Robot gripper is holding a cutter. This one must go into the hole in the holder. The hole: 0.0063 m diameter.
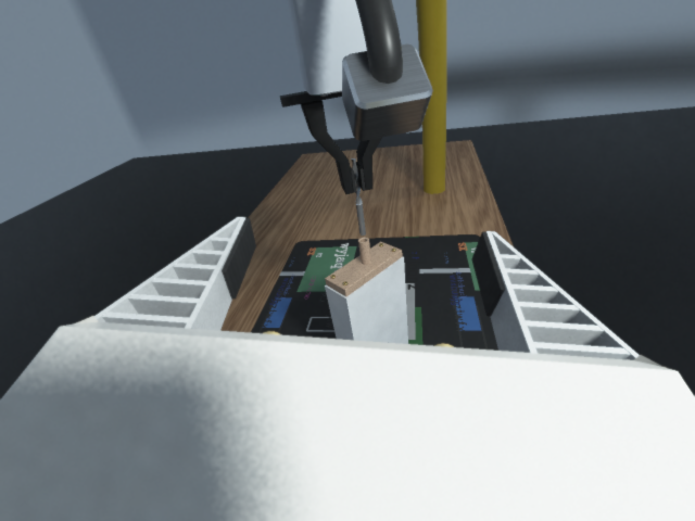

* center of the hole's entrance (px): [363, 240]
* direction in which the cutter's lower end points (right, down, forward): [0.13, 0.82, 0.56]
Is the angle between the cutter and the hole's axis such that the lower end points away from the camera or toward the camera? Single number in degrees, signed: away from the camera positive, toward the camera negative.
0
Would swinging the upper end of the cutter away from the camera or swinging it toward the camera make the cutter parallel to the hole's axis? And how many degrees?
0°
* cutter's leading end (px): [362, 234]
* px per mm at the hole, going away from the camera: 0.6
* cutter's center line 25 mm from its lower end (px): [359, 209]
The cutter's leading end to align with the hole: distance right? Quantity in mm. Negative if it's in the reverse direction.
0.0
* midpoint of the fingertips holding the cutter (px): [356, 187]
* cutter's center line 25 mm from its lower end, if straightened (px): [359, 209]
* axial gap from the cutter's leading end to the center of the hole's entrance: 5.6 mm
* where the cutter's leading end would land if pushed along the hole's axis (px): [363, 240]
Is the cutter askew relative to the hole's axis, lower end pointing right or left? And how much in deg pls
0°
